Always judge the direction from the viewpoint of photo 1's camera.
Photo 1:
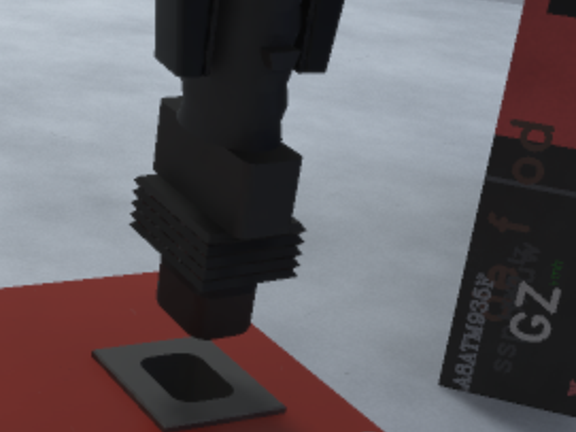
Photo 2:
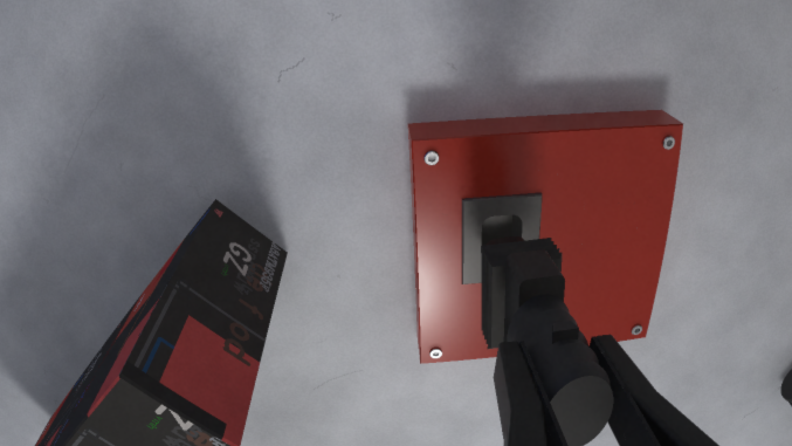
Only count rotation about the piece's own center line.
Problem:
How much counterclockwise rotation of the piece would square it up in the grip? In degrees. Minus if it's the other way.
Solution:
-6
